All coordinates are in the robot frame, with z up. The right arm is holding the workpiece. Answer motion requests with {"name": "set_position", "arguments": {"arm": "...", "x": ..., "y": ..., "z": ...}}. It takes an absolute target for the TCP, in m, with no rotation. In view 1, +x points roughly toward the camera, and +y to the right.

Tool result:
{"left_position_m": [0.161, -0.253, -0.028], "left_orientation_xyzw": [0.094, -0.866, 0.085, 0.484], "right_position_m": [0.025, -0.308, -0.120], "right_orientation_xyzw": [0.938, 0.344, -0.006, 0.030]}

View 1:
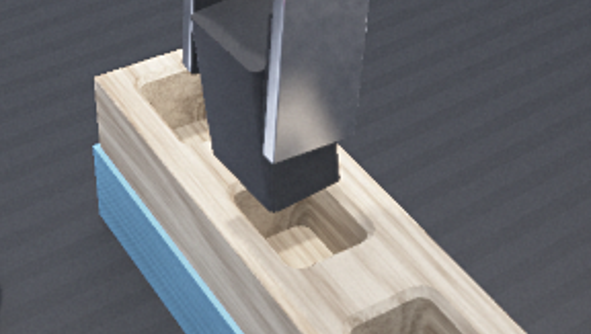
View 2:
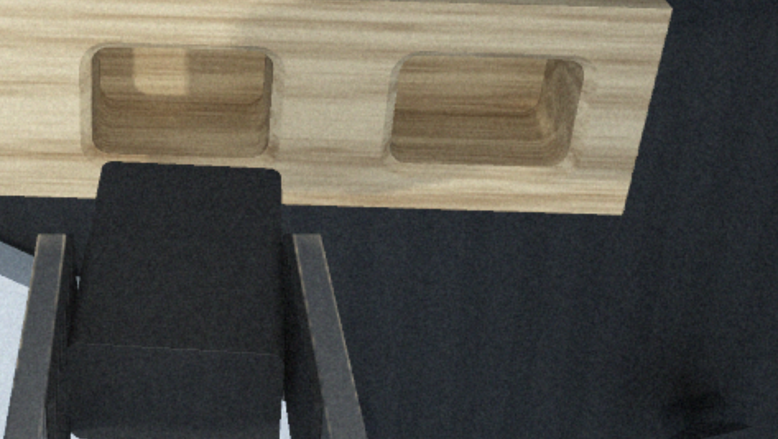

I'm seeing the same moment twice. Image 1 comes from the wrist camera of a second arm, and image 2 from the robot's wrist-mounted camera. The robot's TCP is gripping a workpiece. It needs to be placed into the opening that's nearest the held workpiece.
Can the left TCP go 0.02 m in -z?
{"name": "set_position", "arguments": {"arm": "left", "x": 0.161, "y": -0.253, "z": -0.048}}
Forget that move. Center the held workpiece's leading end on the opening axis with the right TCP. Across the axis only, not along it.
{"name": "set_position", "arguments": {"arm": "right", "x": 0.018, "y": -0.303, "z": -0.120}}
